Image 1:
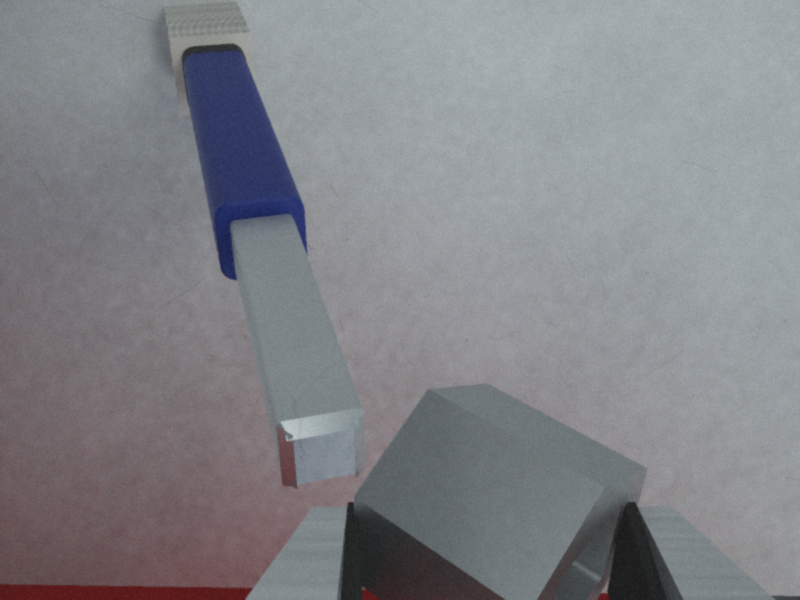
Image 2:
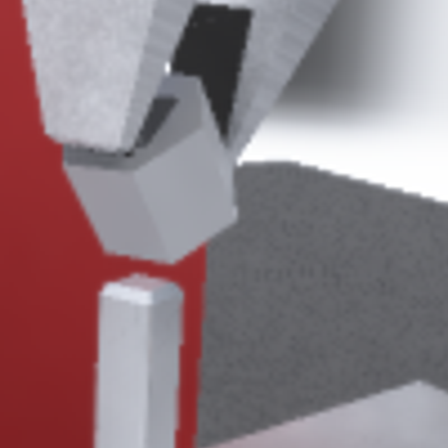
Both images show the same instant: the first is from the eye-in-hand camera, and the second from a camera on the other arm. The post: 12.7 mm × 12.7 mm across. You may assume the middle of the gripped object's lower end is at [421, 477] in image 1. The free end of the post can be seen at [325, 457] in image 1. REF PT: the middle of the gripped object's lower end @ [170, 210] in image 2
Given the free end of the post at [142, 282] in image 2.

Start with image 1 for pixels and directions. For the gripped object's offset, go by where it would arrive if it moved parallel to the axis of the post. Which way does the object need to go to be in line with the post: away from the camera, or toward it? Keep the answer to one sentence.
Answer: It needs to go away from the camera.

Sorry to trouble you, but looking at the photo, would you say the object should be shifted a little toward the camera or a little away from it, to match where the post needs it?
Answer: away

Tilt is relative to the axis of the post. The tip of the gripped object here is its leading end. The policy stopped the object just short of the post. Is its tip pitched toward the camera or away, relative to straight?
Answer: Its tip is pitched toward the camera.

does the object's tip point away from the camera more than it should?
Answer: no

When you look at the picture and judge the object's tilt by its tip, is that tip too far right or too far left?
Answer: The tip is too far left.

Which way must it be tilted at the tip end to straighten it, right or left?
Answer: right

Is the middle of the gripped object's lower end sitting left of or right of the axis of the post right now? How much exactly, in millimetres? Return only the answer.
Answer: 11 mm right

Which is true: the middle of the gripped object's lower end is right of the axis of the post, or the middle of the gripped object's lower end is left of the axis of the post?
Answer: Right

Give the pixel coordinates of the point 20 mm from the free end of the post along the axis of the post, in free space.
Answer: [356, 564]

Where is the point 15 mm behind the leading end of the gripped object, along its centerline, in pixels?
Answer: [525, 542]

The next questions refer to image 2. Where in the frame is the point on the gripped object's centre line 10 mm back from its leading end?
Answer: [154, 171]

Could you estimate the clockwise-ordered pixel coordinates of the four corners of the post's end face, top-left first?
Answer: [105, 283], [135, 272], [177, 281], [149, 294]

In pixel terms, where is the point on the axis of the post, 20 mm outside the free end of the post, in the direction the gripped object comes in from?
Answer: [146, 185]

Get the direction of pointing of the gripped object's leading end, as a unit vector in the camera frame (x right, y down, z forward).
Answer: [0.27, 0.67, 0.69]

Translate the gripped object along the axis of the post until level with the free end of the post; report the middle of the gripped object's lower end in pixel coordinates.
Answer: [166, 304]

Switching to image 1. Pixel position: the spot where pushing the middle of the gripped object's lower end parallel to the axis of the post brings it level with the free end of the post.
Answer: [383, 385]

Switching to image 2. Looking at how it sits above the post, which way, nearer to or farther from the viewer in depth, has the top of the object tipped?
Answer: Toward the viewer
